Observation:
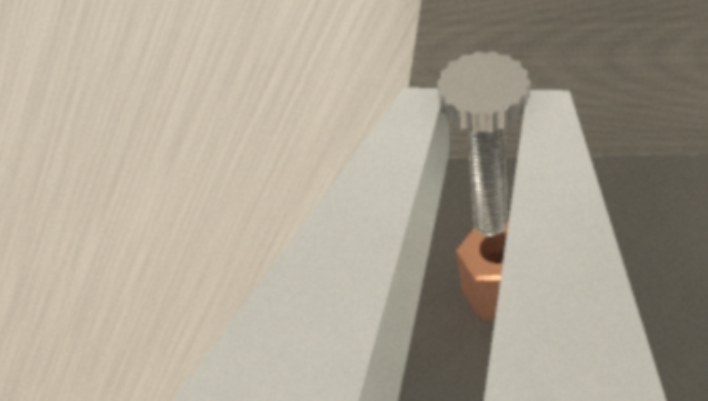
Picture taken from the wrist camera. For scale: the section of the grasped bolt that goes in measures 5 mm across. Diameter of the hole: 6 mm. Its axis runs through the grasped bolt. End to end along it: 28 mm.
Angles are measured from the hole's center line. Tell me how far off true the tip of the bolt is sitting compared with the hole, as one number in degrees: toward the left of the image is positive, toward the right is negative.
2°
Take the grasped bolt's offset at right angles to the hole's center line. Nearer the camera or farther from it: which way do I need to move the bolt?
Farther from it.
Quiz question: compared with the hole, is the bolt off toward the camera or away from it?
Toward it
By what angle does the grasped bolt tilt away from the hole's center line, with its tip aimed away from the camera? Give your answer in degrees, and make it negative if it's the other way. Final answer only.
-1
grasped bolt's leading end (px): (490, 223)
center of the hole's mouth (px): (498, 247)
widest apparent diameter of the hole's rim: 40 px
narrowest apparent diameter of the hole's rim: 31 px
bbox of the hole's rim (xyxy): [479, 232, 518, 263]
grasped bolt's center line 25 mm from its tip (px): (484, 98)
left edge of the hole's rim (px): (479, 250)
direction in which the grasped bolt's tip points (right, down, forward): [-0.02, 0.76, 0.66]
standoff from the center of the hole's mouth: 9.3 mm
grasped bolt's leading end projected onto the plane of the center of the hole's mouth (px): (495, 263)
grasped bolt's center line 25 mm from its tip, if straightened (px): (476, 101)
